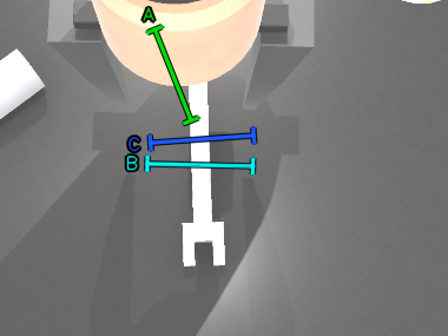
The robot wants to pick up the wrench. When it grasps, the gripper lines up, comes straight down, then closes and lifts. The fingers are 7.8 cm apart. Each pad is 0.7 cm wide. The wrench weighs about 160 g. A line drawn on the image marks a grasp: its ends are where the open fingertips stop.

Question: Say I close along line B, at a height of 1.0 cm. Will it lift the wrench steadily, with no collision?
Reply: No
